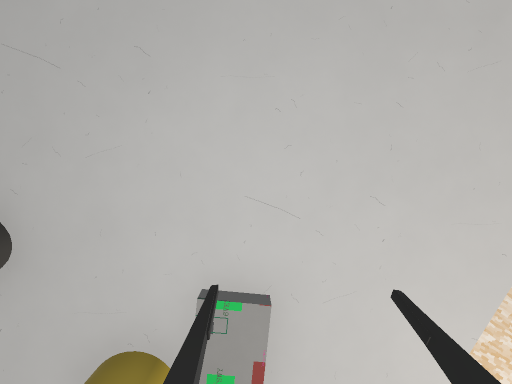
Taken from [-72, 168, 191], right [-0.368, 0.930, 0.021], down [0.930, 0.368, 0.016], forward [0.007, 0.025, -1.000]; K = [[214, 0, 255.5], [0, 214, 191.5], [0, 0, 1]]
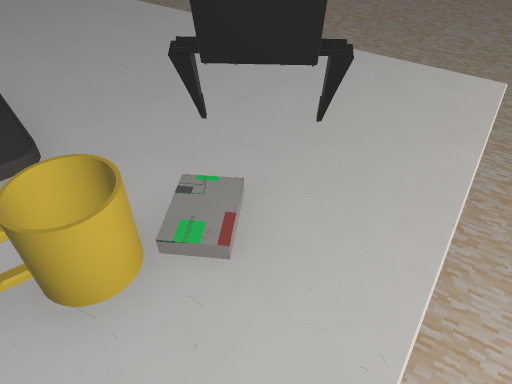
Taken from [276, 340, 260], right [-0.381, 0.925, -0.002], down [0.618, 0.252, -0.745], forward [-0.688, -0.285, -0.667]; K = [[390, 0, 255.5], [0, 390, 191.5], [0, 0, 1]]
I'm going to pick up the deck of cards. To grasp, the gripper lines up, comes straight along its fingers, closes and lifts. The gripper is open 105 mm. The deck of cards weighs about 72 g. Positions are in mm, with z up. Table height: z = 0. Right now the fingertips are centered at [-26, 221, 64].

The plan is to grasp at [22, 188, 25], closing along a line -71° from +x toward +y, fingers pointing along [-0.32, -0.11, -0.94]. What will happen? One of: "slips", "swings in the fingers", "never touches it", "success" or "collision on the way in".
never touches it
